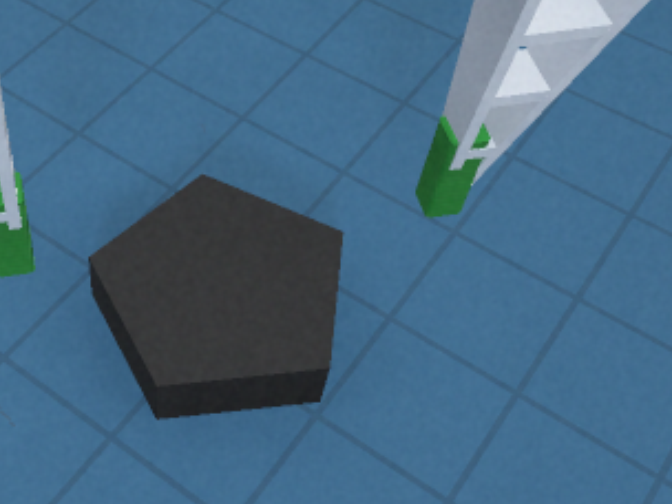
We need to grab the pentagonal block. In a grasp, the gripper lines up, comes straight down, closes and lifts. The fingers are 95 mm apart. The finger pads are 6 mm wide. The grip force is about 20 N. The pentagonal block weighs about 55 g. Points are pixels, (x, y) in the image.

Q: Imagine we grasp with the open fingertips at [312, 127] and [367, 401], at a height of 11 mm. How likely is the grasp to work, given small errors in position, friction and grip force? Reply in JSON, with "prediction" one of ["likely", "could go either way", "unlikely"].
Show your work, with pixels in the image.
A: Way in: clear.
The fingers overlap it by 7 mm from their tips.
They only catch its edge, so the first finger pushes it aside.
Answer: {"prediction": "unlikely"}
